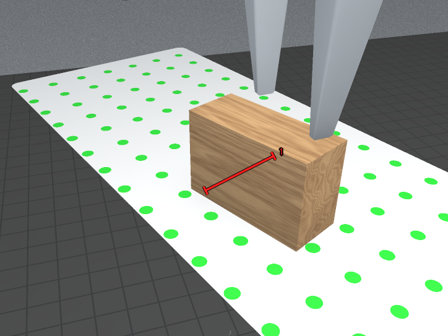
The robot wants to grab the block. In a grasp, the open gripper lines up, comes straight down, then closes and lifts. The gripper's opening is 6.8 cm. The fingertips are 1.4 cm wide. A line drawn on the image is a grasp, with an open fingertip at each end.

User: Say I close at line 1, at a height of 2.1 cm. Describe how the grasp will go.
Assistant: It's held firmly, and lifts cleanly.
